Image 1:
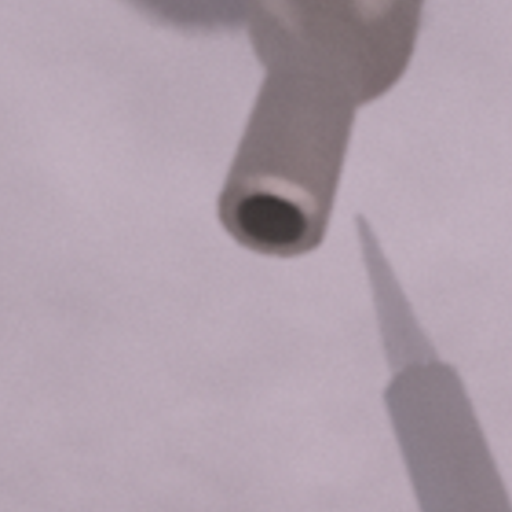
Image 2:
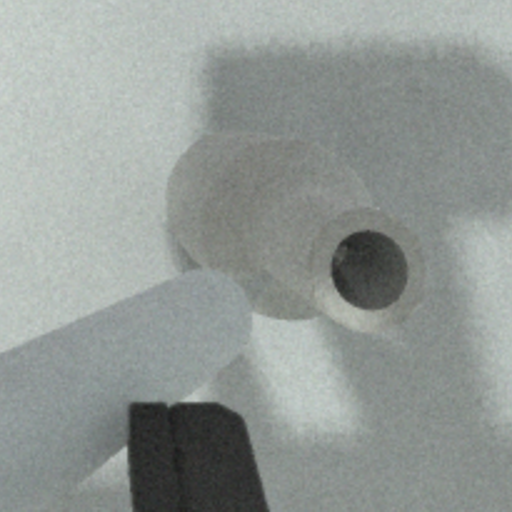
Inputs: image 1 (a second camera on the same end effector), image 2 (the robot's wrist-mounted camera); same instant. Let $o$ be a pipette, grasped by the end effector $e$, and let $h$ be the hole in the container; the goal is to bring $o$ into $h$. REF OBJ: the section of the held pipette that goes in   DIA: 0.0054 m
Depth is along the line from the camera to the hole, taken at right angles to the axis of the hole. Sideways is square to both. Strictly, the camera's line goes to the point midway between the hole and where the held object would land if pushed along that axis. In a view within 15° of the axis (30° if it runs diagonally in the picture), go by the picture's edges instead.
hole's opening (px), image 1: (271, 220)
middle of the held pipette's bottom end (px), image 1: (359, 217)
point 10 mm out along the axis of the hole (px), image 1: (252, 281)
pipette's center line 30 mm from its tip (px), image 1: (431, 413)
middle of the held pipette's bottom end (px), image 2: (269, 279)
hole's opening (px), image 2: (369, 270)
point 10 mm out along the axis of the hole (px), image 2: (397, 284)
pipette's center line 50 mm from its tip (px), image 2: (121, 368)
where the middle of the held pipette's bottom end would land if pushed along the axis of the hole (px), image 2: (268, 278)
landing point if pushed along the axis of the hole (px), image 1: (360, 215)
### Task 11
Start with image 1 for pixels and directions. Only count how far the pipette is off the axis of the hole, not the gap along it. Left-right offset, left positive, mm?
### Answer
-9.5 mm
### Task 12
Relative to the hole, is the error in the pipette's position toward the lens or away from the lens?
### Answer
Toward the lens
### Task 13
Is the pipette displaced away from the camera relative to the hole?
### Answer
No
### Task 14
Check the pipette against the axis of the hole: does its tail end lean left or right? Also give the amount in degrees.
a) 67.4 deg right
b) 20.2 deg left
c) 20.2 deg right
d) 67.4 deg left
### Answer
c
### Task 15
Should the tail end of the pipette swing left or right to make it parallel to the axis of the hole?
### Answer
left
